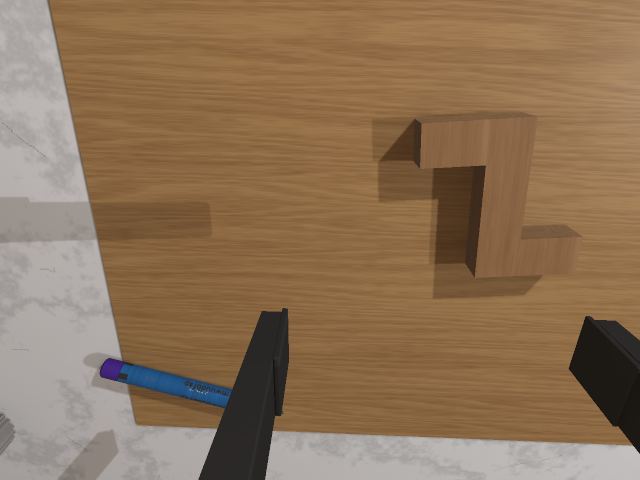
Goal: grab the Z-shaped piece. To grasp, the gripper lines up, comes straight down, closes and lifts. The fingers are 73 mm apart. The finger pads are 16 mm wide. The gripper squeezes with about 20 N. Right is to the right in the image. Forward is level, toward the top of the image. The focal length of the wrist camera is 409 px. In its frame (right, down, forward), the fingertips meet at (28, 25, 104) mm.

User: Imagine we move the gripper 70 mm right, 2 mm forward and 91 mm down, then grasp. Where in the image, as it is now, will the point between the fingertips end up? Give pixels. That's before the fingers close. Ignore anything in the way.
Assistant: (542, 213)

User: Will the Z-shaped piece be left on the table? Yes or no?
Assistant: No

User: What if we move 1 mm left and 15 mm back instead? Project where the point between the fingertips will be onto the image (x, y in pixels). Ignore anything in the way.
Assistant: (422, 384)
